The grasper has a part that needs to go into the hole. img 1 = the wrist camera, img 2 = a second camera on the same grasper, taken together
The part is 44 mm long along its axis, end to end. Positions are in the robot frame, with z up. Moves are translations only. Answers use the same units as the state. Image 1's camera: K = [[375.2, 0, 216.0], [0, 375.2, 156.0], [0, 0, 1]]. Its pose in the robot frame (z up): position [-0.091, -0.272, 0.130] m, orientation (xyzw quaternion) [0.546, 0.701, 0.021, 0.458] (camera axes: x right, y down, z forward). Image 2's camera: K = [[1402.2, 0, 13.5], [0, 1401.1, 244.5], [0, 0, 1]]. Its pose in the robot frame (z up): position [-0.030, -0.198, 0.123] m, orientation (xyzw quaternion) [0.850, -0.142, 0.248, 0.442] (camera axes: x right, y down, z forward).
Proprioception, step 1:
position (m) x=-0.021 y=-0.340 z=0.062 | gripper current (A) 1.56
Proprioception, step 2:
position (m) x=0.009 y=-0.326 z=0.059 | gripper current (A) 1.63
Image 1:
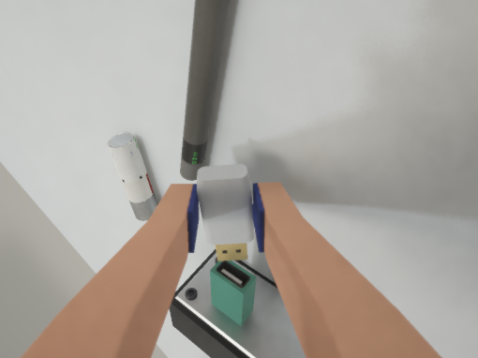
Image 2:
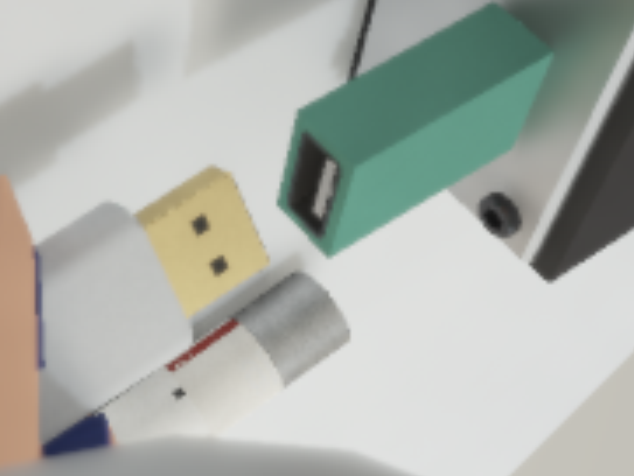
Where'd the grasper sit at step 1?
x=-0.021 y=-0.340 z=0.062
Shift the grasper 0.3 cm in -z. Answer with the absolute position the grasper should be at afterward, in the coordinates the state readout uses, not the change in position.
x=0.009 y=-0.326 z=0.056
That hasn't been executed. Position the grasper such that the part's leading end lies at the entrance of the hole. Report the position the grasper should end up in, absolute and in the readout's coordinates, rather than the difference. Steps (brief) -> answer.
Now at x=0.009 y=-0.326 z=0.059
Move by x=0.007 y=0.002 z=0.003
x: 0.009 + 0.007 = 0.016
y: -0.326 + 0.002 = -0.324
z: 0.059 + 0.003 = 0.062
So: x=0.016 y=-0.324 z=0.062
